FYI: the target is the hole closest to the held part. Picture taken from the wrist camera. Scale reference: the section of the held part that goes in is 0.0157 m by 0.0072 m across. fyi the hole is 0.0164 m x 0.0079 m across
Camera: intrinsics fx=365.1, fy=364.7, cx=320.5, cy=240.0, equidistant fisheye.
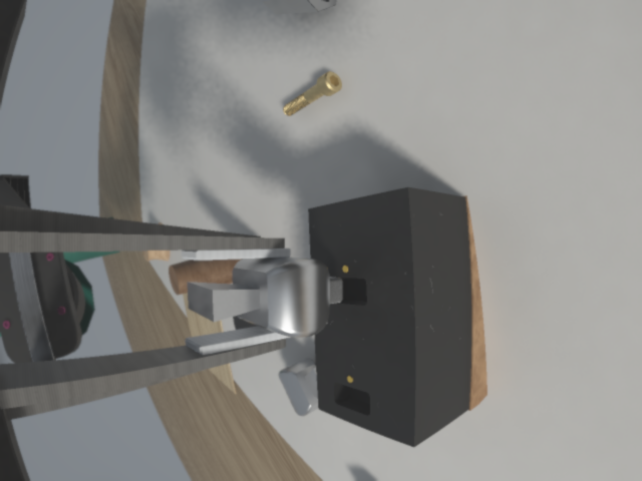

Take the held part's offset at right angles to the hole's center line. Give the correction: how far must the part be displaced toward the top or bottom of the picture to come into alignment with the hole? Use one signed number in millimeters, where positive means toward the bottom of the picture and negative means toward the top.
+2 mm

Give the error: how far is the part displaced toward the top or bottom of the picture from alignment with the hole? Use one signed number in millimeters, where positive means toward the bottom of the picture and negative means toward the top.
-2 mm

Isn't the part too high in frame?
Yes

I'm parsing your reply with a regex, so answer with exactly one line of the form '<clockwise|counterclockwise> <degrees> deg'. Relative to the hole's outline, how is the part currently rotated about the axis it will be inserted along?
clockwise 4 deg

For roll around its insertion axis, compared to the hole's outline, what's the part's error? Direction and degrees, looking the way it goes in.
Clockwise 4°

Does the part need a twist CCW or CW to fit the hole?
It needs a 4° twist CCW.

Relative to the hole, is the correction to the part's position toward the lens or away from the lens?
Toward the lens

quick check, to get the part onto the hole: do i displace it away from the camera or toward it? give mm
toward the camera, 5 mm

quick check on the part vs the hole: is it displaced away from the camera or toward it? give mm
away from the camera, 5 mm
